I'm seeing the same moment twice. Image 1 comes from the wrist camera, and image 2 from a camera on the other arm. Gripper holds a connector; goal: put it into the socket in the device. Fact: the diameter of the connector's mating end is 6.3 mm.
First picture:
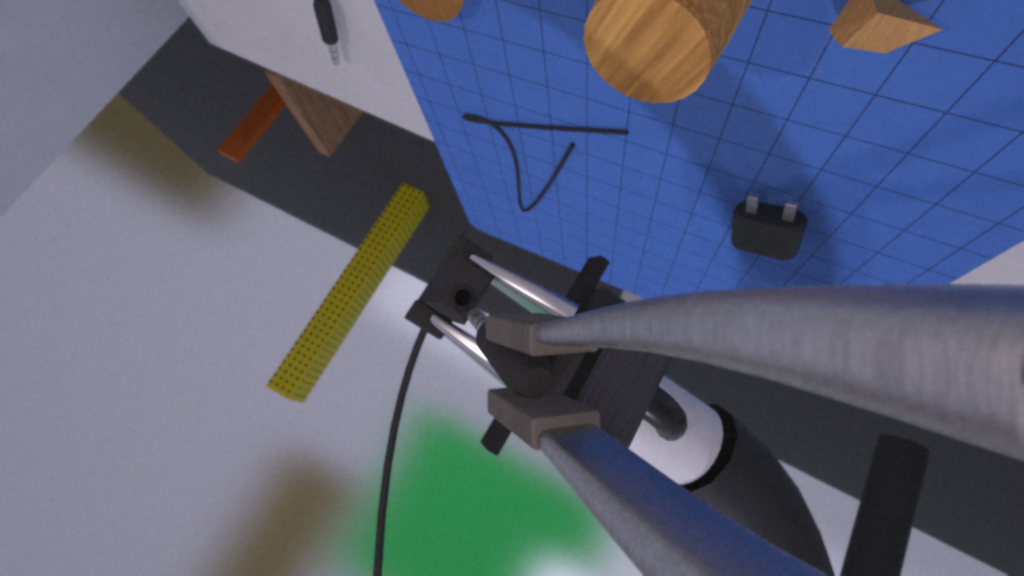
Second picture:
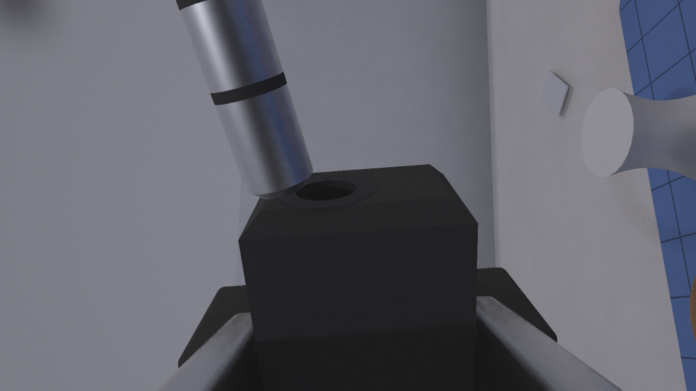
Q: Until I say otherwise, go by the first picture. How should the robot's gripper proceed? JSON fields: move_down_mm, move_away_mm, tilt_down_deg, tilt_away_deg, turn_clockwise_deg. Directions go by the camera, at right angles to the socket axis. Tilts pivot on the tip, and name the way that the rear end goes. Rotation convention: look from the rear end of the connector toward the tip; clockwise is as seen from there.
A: {"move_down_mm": -6.0, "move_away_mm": -5.0, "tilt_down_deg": -11, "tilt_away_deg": 2, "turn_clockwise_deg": 0}
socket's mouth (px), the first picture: (463, 297)
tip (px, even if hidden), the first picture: (474, 315)
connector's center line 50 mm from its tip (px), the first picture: (512, 356)
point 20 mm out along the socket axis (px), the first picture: (477, 299)
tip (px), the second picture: (283, 188)
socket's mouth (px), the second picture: (326, 190)
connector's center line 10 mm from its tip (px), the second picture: (246, 81)
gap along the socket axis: 2.8 mm
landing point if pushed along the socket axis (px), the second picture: (286, 216)
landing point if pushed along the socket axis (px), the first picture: (472, 315)
